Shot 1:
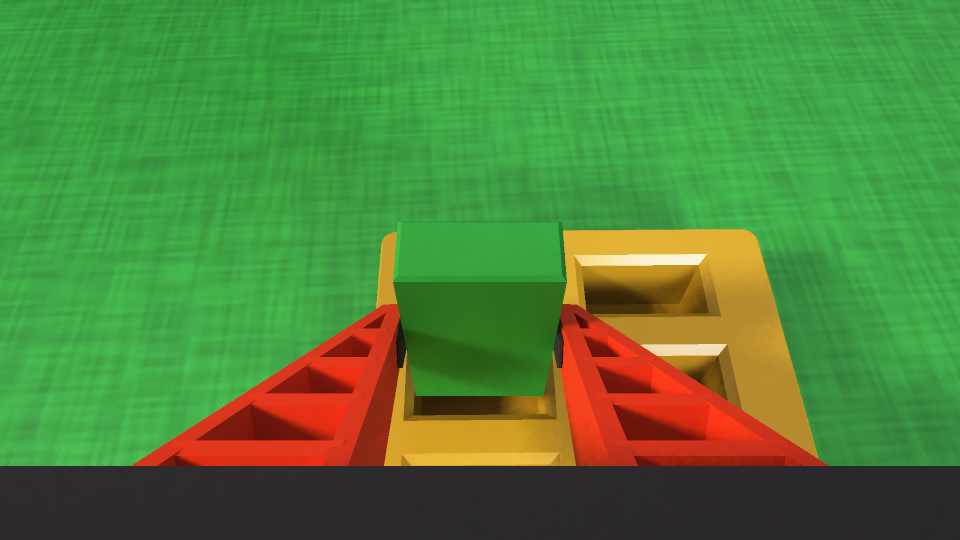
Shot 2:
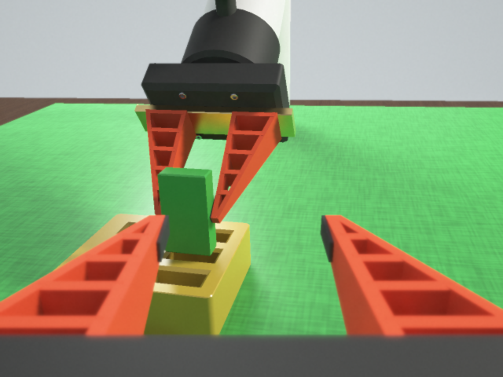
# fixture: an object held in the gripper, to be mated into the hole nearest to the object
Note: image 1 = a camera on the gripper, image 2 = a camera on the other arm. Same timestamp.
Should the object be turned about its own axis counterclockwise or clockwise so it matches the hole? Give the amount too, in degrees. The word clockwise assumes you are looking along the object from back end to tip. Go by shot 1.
0.6° counterclockwise
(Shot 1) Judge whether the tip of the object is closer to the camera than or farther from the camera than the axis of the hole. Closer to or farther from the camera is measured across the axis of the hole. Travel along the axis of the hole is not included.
Farther
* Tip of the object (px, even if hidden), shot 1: [480, 372]
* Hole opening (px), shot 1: [479, 382]
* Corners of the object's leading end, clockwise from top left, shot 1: [422, 351], [537, 351], [539, 394], [420, 394]
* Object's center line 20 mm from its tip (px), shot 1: [480, 331]
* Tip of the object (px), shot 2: [191, 249]
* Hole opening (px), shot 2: [192, 253]
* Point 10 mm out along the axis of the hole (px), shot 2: [191, 238]
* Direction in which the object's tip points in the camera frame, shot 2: [0.03, 0.93, 0.37]
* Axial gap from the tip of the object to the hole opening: 3.2 mm
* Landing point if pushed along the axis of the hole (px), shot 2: [191, 254]
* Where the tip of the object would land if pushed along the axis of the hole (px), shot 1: [480, 377]
